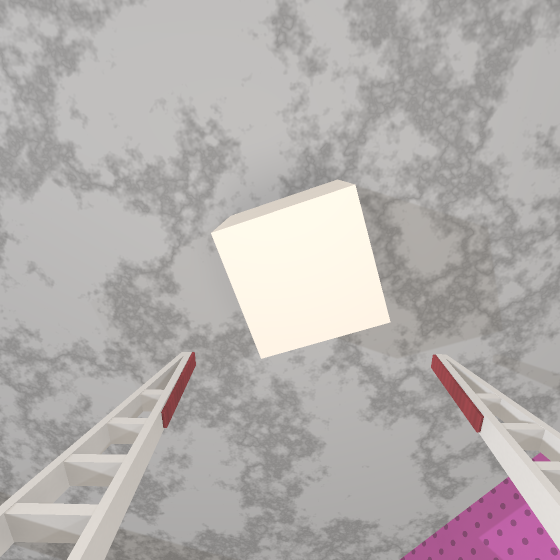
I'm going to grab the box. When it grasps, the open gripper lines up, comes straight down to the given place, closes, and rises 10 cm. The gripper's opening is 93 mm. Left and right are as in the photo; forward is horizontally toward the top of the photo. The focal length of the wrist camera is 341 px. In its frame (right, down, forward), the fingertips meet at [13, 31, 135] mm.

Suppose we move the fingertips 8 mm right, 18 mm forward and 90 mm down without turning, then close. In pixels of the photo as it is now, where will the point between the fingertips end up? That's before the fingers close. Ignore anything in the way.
[316, 257]

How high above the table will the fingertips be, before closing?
32 mm

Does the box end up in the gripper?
No.

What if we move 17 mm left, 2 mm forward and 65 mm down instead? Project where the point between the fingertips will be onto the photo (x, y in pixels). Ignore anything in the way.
[276, 295]

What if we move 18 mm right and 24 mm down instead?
[349, 332]

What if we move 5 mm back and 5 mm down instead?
[311, 362]

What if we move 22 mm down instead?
[309, 333]

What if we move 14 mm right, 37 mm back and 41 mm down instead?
[330, 377]

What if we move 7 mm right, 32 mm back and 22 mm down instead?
[321, 392]

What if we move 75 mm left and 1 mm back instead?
[125, 359]

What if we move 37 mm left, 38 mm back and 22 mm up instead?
[212, 480]
